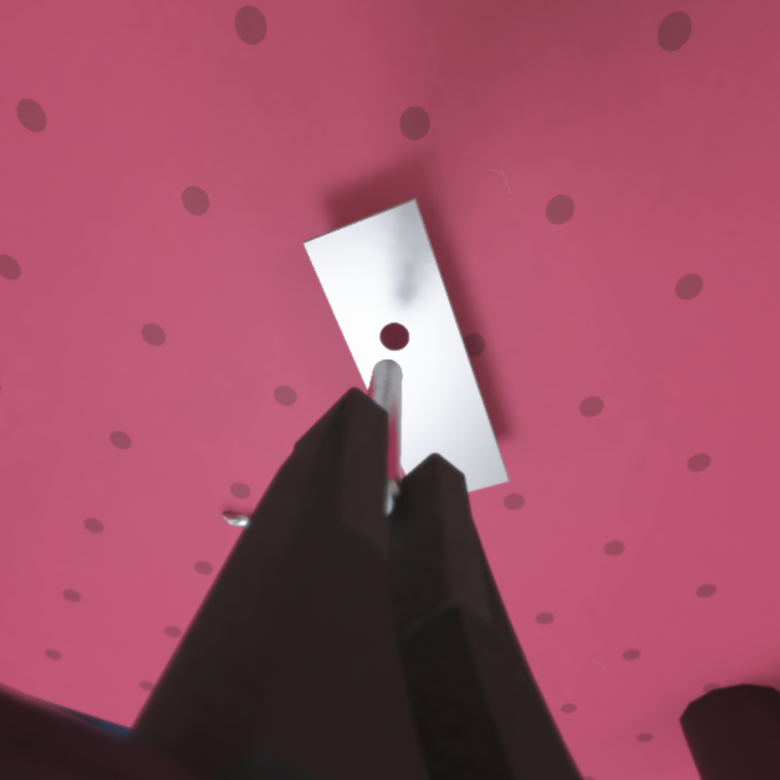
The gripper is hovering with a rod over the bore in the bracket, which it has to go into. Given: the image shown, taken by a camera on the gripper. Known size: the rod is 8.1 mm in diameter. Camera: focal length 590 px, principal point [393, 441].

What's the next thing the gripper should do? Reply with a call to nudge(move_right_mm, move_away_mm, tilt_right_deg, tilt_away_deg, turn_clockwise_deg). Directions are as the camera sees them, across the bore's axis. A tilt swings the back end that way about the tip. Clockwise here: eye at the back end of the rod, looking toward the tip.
nudge(0.7, -0.8, 0, 12, 0)
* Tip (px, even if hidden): [387, 372]
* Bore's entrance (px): [394, 336]
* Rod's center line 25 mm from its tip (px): [384, 398]
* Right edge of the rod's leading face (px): [398, 374]
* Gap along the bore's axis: 23.0 mm
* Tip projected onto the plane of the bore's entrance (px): [391, 339]
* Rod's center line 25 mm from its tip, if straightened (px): [381, 420]
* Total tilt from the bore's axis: 12°
